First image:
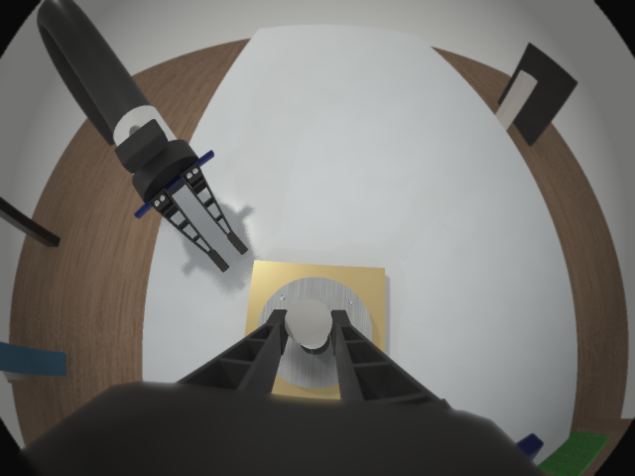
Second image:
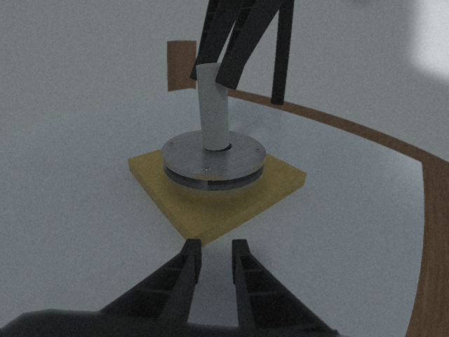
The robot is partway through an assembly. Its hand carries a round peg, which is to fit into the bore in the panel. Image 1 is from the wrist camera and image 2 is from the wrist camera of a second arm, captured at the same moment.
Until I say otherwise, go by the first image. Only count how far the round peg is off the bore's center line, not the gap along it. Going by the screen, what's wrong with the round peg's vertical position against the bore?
It's high
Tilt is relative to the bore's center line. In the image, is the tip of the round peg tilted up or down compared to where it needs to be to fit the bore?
down
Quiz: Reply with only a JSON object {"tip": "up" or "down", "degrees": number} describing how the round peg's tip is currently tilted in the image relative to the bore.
{"tip": "down", "degrees": 6}
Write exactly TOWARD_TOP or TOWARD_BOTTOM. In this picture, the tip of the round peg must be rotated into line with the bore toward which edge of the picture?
TOWARD_TOP
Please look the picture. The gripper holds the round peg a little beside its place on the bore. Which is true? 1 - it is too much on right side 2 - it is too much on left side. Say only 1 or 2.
2
